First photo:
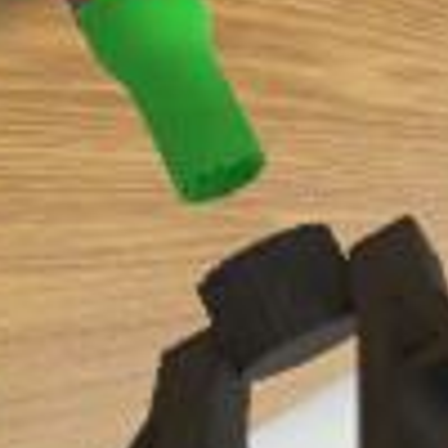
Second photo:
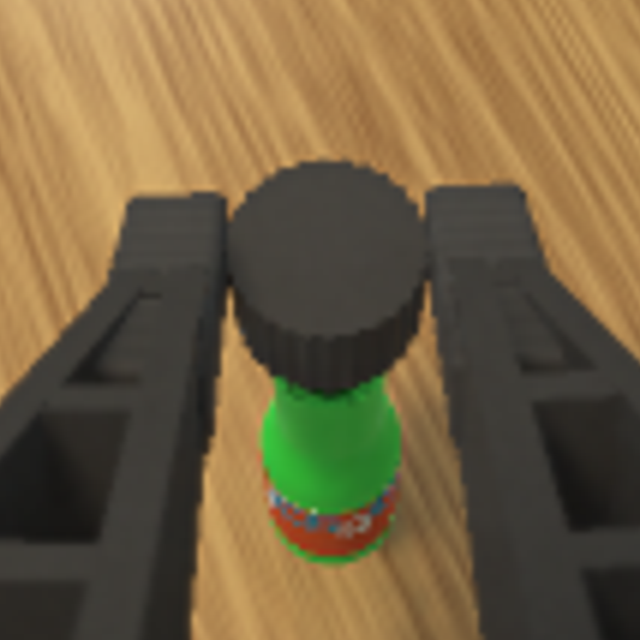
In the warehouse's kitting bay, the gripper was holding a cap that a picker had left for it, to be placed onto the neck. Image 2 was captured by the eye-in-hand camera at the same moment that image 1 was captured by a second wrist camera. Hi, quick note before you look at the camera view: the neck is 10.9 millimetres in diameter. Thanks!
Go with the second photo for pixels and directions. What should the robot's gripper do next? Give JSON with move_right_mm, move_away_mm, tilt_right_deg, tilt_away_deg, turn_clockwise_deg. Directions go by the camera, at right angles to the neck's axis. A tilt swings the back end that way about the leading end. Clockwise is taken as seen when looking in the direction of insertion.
{"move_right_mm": -0.1, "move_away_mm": 0.1, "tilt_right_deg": 0, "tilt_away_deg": 0, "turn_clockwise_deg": 0}

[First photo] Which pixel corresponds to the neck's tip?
(225, 180)

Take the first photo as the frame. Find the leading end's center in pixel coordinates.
(263, 260)

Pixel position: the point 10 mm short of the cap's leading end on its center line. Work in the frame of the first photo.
(303, 340)

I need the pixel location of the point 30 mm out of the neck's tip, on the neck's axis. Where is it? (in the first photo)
(342, 418)

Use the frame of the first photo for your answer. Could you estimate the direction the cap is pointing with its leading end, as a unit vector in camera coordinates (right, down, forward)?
[-0.42, -0.86, 0.30]

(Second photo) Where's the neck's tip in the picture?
(329, 352)

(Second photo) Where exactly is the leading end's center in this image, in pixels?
(328, 305)

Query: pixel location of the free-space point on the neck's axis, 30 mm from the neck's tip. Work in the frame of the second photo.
(324, 189)

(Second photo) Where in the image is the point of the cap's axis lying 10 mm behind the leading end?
(327, 251)

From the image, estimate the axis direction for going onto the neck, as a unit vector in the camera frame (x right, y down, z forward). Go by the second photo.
[0.07, 0.55, 0.83]

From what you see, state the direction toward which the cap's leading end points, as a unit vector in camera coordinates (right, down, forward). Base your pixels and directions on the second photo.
[0.07, 0.55, 0.83]

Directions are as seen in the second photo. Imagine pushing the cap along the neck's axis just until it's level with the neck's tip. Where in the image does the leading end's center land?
(329, 354)

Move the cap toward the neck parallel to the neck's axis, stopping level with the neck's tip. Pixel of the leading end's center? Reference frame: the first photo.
(224, 180)
